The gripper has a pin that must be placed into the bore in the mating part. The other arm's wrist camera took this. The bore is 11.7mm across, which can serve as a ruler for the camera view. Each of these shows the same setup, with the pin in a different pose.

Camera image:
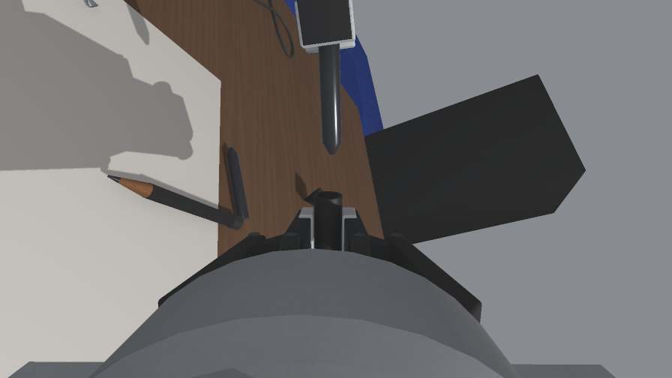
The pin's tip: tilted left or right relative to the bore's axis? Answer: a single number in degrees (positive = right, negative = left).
2.1
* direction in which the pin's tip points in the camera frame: [0.03, 0.96, 0.28]
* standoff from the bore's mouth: 22.6 mm

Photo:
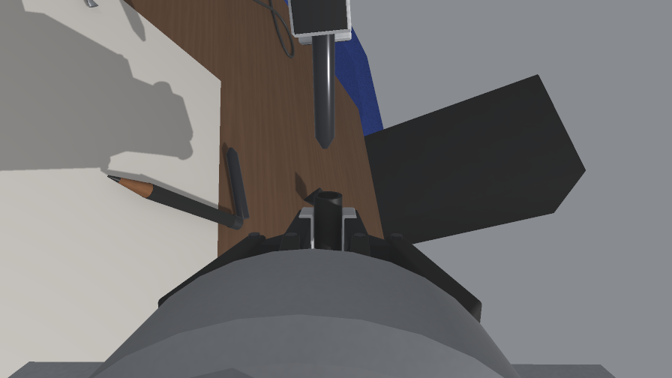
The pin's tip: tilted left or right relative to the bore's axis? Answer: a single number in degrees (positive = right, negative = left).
0.7
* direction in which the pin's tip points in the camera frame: [0.00, 0.89, 0.45]
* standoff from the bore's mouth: 25.7 mm

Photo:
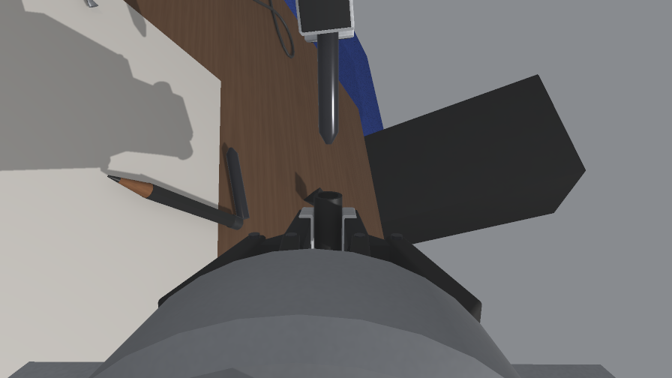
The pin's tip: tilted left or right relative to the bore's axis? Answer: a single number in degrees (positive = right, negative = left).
0.6
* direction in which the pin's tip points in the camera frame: [0.00, 0.96, 0.28]
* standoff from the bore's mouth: 27.7 mm

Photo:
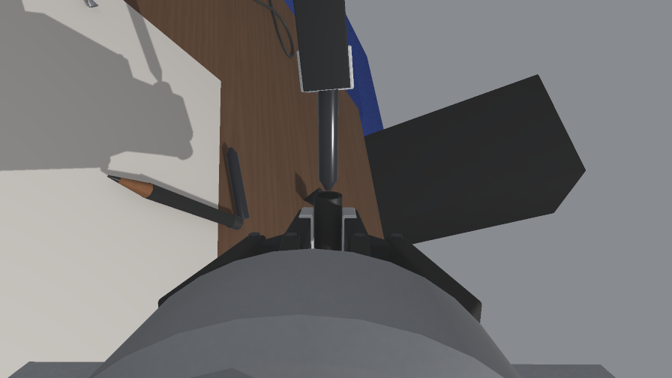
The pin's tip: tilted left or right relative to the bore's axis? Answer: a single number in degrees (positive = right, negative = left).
0.0
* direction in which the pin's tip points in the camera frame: [-0.01, 0.96, 0.28]
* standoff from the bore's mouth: 2.9 mm

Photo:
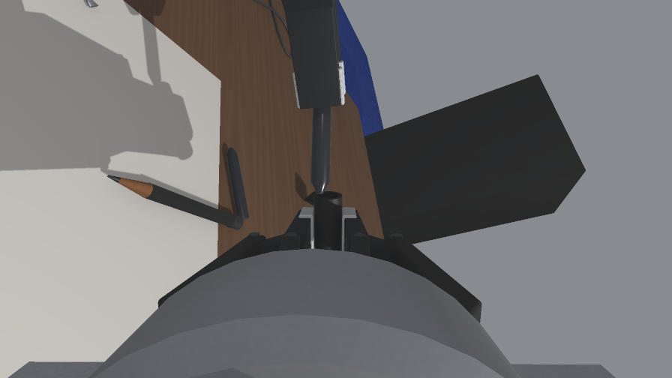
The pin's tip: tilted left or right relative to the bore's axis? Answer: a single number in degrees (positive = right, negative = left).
-1.5
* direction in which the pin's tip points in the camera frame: [-0.02, 0.99, -0.12]
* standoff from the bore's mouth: 1.7 mm

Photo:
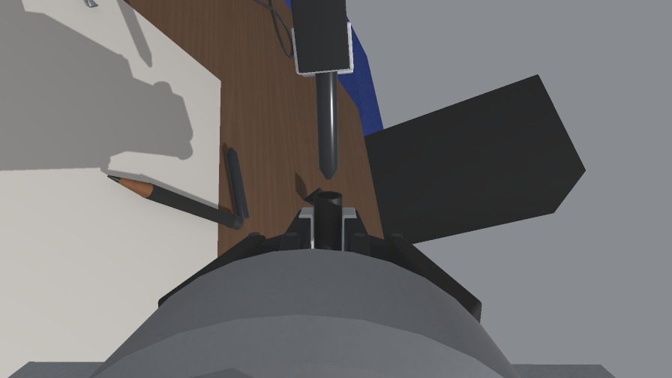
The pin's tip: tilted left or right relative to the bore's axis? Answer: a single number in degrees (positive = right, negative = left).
1.5
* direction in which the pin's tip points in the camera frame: [0.01, 0.93, 0.36]
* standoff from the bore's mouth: 10.4 mm

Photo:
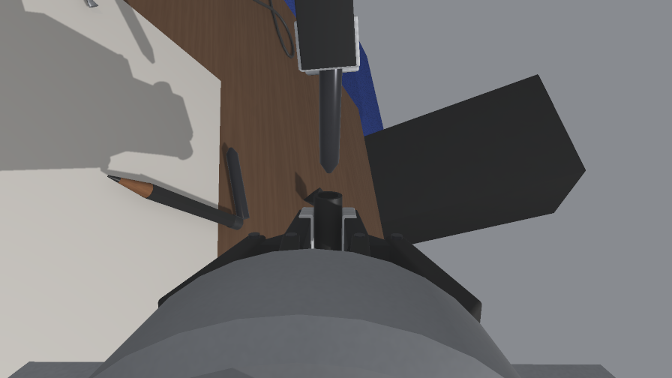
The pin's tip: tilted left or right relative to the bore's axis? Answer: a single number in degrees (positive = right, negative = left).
-0.6
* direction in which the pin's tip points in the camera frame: [-0.03, 0.83, 0.56]
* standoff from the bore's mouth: 13.0 mm

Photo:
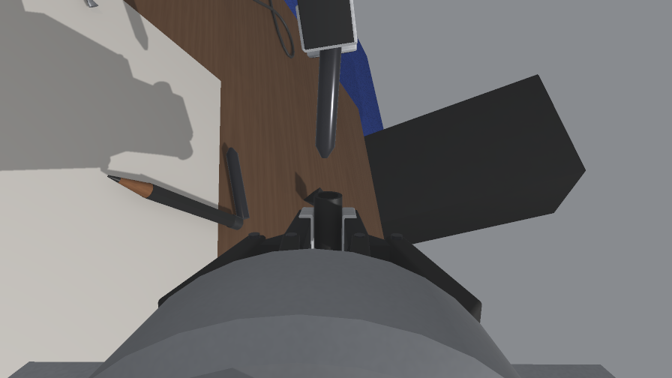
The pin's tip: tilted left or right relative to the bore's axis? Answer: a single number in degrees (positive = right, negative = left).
-3.3
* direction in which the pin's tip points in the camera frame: [-0.07, 0.95, 0.29]
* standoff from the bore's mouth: 20.8 mm
